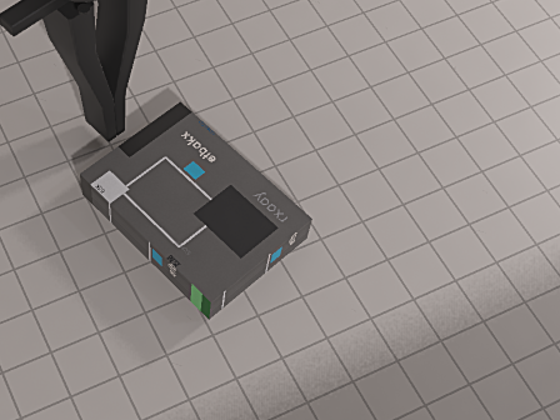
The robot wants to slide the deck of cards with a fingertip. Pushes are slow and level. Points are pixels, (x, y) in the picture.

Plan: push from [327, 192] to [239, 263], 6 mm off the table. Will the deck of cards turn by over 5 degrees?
Yes

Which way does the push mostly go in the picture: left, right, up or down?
left
